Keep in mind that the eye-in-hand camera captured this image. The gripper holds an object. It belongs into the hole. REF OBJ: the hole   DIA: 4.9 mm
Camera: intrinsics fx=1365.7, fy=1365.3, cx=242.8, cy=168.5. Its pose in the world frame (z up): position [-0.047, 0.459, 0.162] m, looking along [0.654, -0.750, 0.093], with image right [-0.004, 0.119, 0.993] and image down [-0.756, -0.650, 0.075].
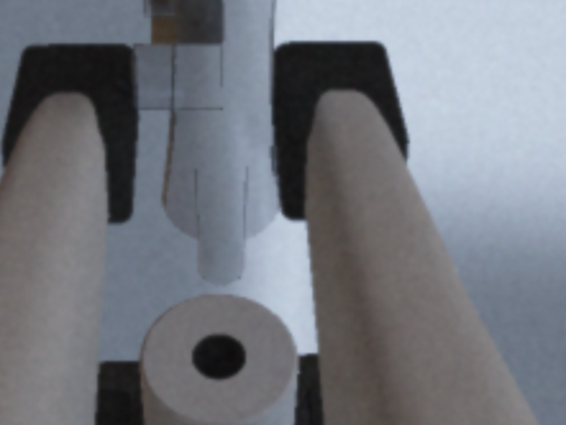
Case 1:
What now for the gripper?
It's lined up and straight, so push it straight in.
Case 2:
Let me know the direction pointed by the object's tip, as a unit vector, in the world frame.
[0.00, -0.99, 0.10]
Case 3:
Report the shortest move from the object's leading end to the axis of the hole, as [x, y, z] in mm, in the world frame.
[0.0, 0.0, -0.2]
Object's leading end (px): (220, 267)
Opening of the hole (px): (219, 356)
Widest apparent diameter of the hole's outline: 50 px
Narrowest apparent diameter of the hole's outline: 42 px
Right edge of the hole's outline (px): (243, 356)
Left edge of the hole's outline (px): (194, 356)
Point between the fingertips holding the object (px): (205, 84)
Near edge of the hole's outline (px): (219, 377)
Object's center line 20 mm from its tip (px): (222, 114)
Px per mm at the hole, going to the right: 10.3
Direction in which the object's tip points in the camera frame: [-0.02, 0.65, 0.76]
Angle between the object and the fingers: 73 degrees
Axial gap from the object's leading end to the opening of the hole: 14.6 mm
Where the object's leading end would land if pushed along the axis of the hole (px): (220, 356)
